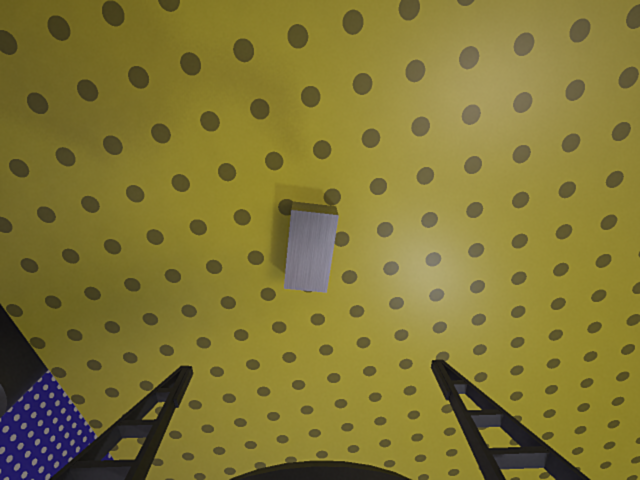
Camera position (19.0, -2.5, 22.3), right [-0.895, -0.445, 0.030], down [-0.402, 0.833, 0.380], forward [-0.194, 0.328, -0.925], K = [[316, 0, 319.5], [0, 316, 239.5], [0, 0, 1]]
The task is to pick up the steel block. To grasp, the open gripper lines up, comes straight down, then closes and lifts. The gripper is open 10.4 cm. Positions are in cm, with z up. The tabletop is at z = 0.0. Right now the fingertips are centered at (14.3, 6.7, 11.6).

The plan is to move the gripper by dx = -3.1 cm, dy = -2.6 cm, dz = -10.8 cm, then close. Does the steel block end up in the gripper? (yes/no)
no

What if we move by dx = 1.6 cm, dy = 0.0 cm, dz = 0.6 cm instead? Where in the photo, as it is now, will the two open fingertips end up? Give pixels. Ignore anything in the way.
(149, 368) and (404, 362)

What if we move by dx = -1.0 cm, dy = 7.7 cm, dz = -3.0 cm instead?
(186, 426) and (356, 421)

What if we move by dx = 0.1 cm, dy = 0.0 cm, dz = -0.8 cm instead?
(196, 354) and (422, 349)

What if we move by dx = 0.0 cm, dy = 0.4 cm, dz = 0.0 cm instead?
(190, 374) and (425, 368)
